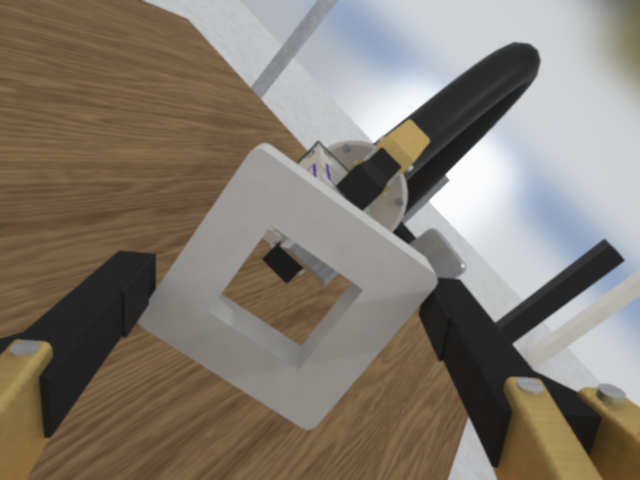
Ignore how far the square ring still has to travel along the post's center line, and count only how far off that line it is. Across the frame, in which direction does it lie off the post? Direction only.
left

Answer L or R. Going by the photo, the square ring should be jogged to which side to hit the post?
R

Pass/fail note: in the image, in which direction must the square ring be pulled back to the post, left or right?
Right

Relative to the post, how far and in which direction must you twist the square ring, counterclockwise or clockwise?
Twist it 9° clockwise.

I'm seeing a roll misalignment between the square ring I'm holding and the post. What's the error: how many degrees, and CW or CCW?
9° CCW

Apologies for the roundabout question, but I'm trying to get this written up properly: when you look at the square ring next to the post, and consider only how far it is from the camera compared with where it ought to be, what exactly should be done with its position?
Move it closer to the camera

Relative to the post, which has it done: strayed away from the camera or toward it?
away

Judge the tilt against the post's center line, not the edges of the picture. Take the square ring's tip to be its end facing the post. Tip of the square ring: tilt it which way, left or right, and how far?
2° to the left

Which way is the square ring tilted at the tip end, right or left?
Right

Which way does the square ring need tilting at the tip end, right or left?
Left

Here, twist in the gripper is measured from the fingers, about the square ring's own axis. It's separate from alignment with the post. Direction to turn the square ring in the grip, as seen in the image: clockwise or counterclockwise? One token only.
counterclockwise

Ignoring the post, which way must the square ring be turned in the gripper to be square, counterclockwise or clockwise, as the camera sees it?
It must be turned counterclockwise in the gripper.

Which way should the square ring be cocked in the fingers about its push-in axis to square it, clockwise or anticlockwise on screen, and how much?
anticlockwise, 31°

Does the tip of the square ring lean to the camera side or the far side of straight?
It leans to the far side, by 2°.
